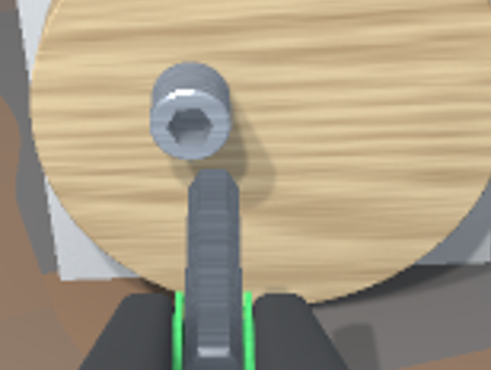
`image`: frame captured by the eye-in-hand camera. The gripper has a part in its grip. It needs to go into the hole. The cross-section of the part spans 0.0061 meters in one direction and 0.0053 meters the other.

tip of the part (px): (213, 186)
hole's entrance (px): (190, 127)
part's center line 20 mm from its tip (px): (213, 287)
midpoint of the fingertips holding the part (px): (213, 326)
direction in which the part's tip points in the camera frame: [0.00, -0.57, 0.82]
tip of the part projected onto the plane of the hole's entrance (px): (213, 106)
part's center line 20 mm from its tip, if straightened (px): (213, 287)
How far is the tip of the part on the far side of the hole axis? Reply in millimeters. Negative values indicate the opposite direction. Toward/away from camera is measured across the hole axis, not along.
-3.3
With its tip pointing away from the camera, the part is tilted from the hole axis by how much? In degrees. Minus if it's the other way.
0
